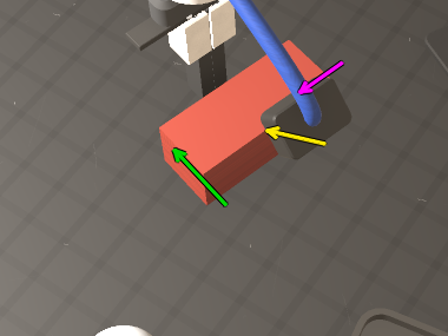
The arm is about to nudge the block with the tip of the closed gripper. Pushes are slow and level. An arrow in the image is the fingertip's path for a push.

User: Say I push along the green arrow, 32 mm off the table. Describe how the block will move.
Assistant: It slides, and turns clockwise by about 30° (seen from above).
